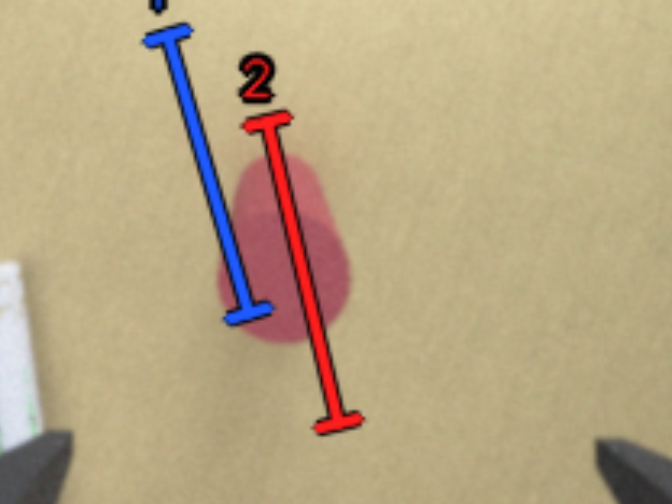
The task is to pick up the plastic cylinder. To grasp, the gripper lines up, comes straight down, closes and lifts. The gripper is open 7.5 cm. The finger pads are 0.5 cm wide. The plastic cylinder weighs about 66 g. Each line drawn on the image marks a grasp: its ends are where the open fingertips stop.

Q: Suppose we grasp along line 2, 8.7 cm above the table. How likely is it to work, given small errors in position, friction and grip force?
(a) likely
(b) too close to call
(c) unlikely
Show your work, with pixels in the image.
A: Open fingertips: [267, 121] and [338, 423]
Way in: clear.
The fingers overlap it by 2.6 cm from their tips.
Width at the pads: 2.9 cm
Once gripped, the pads press on it head-on.
Weight: about 66 g
Center of mass: [280, 228], 0.4 cm horizontally from the middle of where it's gripped
The pads can hold that.
Answer: a
